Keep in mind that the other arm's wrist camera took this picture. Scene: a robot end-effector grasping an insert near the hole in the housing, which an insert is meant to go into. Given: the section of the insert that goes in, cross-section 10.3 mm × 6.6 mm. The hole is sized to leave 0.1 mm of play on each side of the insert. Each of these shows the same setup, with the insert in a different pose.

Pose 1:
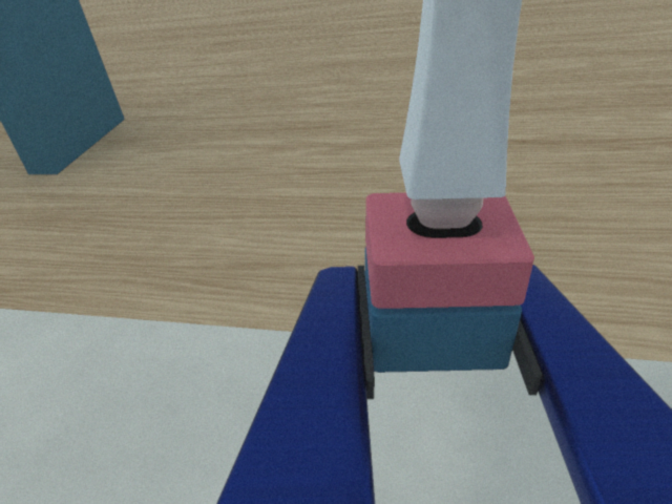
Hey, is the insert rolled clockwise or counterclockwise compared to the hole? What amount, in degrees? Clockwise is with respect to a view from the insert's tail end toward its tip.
0 degrees

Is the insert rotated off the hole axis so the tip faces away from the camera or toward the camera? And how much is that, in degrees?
0 degrees

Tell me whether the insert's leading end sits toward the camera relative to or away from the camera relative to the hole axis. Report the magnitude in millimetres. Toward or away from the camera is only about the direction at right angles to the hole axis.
0 mm

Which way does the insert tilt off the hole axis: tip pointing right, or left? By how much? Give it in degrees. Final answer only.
0 degrees
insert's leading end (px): (444, 218)

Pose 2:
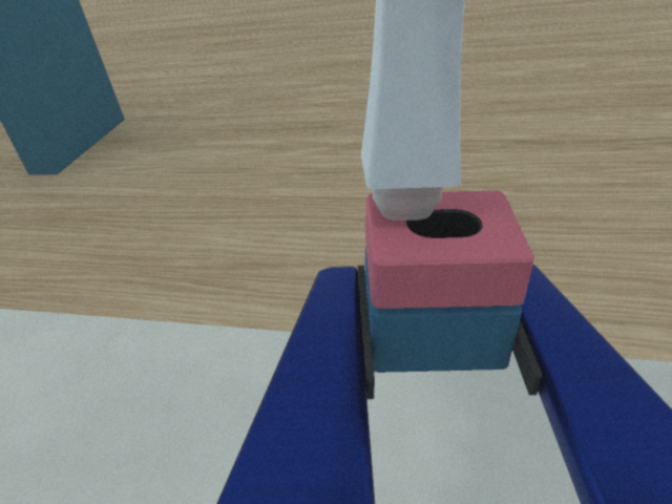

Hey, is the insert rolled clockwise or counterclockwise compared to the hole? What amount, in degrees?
counterclockwise, 1 degree

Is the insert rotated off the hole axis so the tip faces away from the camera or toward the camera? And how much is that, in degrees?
toward, 3 degrees

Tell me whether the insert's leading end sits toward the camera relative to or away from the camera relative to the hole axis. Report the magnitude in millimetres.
away, 2 mm

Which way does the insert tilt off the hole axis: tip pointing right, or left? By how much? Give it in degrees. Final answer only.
right, 1 degree
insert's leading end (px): (406, 211)

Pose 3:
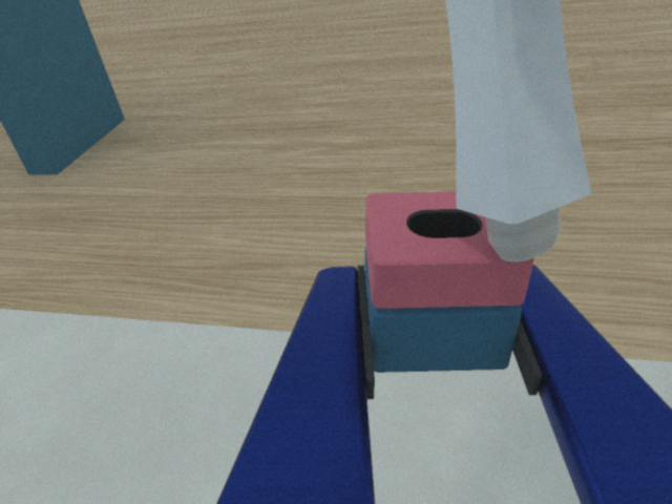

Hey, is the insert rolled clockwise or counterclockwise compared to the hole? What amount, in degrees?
counterclockwise, 26 degrees

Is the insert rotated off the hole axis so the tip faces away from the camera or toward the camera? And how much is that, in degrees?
toward, 12 degrees

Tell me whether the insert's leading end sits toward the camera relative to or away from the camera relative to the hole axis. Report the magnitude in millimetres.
toward, 5 mm

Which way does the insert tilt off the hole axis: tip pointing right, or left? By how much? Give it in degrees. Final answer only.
right, 15 degrees
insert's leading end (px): (526, 251)

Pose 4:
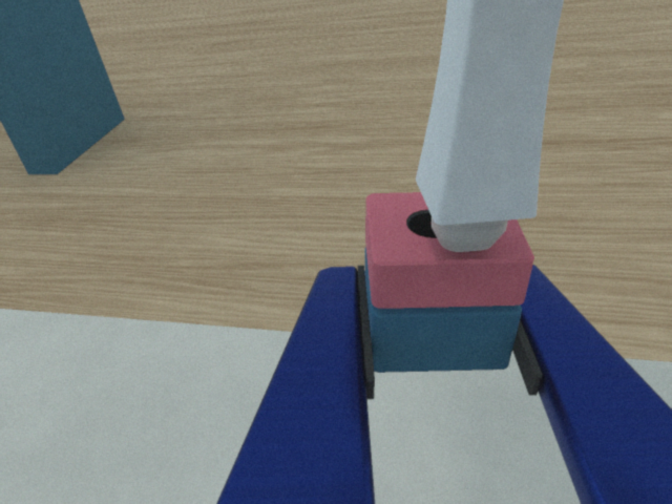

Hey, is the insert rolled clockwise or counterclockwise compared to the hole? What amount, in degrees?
counterclockwise, 6 degrees

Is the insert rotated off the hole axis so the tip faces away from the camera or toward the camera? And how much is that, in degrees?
0 degrees

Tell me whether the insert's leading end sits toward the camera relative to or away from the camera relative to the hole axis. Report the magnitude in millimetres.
toward, 5 mm

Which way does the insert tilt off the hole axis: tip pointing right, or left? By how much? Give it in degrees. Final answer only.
0 degrees
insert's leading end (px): (466, 240)
